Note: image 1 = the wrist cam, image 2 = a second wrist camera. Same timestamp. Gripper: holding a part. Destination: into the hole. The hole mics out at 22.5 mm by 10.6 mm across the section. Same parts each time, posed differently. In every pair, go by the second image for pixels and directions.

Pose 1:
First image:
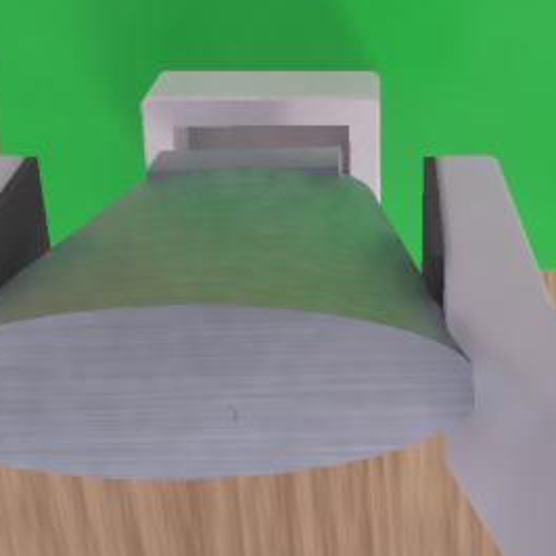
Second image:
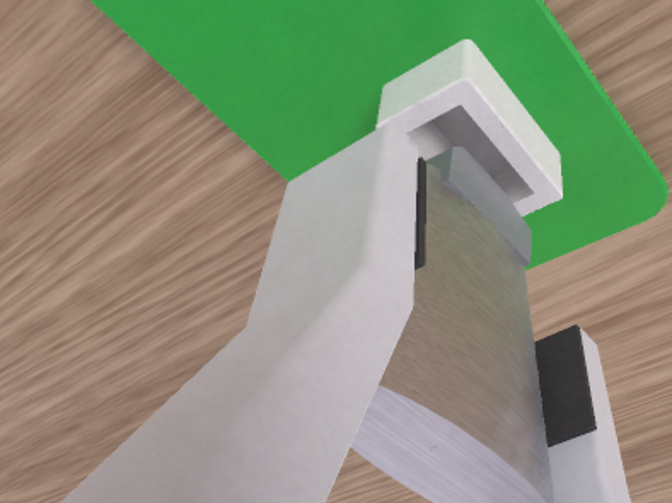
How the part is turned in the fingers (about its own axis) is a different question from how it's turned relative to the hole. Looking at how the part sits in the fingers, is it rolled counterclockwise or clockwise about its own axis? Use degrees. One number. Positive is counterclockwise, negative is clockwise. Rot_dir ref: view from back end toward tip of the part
1

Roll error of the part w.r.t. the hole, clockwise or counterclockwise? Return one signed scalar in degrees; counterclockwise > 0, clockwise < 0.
1

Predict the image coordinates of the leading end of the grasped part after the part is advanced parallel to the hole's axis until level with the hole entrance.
(471, 165)

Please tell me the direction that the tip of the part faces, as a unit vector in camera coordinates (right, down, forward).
[0.09, -0.73, 0.68]

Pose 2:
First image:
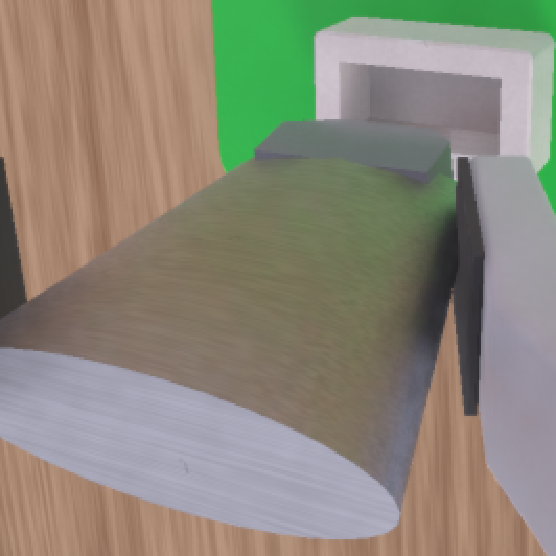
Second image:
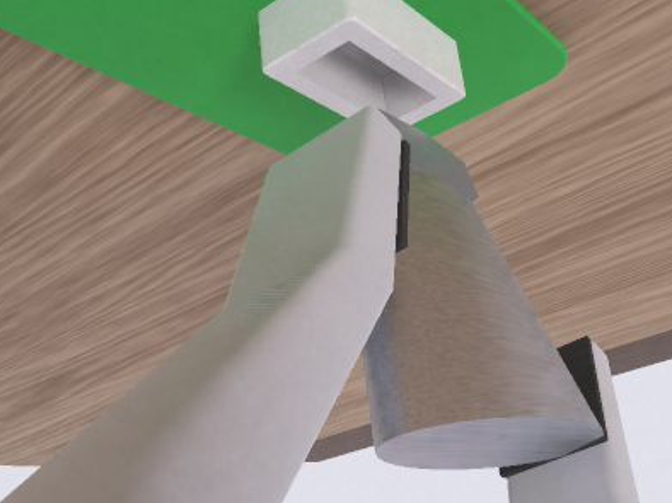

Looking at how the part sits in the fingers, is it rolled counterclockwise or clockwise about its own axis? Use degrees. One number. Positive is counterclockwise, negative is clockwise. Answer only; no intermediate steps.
7

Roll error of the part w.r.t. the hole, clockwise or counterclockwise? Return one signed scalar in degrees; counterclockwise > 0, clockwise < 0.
2

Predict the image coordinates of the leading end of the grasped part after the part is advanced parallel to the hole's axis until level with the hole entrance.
(379, 80)

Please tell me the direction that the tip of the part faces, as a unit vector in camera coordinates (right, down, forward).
[-0.32, -0.82, 0.47]

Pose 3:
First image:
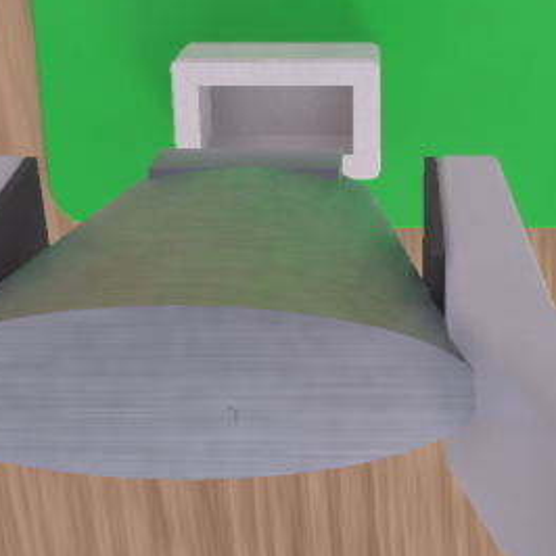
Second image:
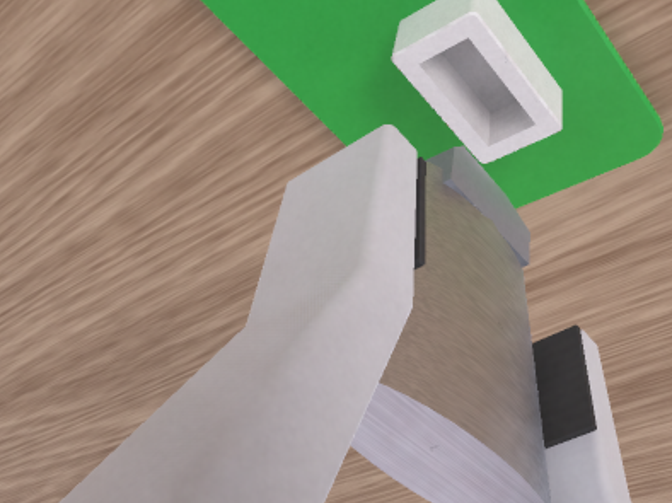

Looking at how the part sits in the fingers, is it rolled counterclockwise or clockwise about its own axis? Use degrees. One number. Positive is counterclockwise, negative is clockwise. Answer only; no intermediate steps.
0

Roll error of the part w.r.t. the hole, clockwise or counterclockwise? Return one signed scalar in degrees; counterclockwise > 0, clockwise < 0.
0

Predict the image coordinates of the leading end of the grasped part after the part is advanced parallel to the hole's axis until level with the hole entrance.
(478, 95)

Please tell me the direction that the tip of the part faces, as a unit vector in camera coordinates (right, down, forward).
[0.09, -0.73, 0.68]
